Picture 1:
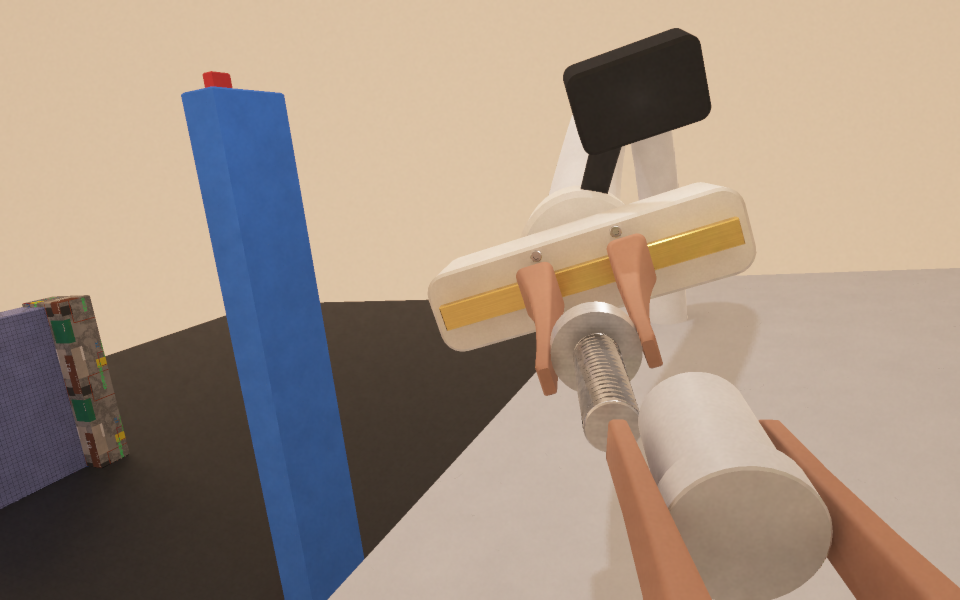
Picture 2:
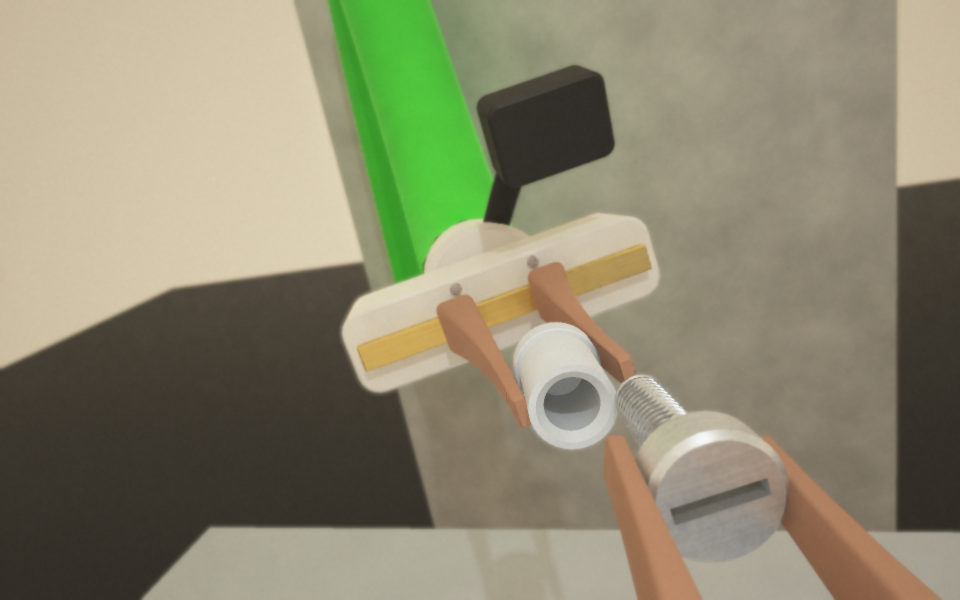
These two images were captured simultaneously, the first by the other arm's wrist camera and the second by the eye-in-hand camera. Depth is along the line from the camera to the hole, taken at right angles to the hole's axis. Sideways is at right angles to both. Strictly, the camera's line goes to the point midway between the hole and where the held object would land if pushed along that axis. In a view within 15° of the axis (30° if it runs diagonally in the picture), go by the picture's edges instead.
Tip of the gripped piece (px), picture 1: x=613, y=428
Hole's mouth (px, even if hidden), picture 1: x=692, y=420
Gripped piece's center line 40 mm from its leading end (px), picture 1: x=594, y=348
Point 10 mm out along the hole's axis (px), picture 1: x=681, y=396
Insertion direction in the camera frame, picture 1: [-0.10, 0.32, -0.94]
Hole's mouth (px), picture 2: x=573, y=407
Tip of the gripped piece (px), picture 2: x=639, y=398
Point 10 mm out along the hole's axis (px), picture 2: x=580, y=425
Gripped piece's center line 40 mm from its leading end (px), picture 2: x=708, y=485
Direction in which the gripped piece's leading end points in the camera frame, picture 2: [-0.03, -0.20, 0.98]
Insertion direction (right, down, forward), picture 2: [-0.01, -0.20, 0.98]
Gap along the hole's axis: 0 mm
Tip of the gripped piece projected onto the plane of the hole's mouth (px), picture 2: x=639, y=398
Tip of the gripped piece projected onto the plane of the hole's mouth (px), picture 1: x=613, y=428
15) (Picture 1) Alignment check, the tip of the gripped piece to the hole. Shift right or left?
Right
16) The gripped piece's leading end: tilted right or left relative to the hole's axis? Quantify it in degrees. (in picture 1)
Right, 1 degree
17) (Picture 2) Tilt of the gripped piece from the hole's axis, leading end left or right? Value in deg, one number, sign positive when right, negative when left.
-1
